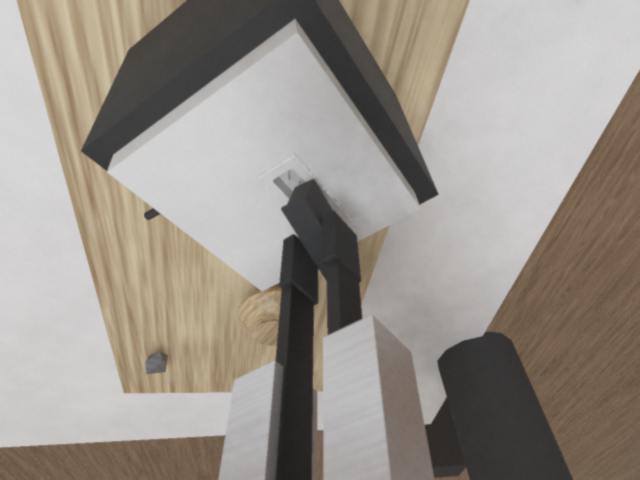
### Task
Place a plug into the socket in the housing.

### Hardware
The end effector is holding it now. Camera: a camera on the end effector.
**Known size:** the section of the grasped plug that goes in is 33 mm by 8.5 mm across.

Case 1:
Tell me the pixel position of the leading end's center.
[326, 220]
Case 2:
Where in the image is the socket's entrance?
[309, 203]
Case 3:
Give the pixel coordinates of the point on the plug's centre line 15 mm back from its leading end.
[320, 241]
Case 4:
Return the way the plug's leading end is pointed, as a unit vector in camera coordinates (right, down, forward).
[0.15, -0.51, 0.85]
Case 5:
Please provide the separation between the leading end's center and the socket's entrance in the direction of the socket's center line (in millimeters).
8.4 mm
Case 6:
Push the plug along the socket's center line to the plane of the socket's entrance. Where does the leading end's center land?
[324, 205]
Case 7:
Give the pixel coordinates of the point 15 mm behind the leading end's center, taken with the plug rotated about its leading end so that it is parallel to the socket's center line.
[330, 249]
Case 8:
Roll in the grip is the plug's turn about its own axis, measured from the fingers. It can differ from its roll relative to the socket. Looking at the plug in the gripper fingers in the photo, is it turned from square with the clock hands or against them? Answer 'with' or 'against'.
with
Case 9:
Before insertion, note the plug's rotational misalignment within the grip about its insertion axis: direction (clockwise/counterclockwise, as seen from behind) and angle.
Clockwise, 7°
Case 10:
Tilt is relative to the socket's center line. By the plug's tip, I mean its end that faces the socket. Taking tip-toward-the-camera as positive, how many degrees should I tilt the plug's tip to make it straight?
15 degrees
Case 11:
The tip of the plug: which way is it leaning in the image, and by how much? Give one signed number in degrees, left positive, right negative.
-12°
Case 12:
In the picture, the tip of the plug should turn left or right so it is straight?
left
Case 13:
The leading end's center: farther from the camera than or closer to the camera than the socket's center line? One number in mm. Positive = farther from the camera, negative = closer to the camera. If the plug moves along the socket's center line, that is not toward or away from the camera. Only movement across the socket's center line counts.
2.0
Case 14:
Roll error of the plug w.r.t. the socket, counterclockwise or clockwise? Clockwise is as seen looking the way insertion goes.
Clockwise
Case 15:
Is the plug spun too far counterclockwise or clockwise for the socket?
Clockwise
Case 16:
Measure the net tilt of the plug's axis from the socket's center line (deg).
19 degrees
